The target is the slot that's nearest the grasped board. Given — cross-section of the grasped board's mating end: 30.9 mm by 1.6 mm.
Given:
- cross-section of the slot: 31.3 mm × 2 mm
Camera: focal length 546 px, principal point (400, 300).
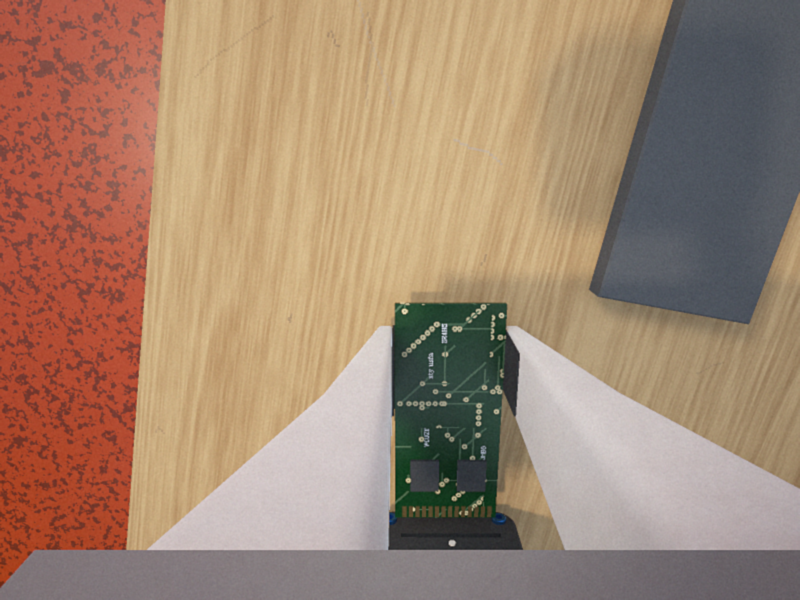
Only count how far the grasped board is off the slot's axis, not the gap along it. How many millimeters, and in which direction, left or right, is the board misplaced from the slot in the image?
2 mm, left
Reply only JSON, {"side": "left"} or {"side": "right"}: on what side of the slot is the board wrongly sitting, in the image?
{"side": "left"}
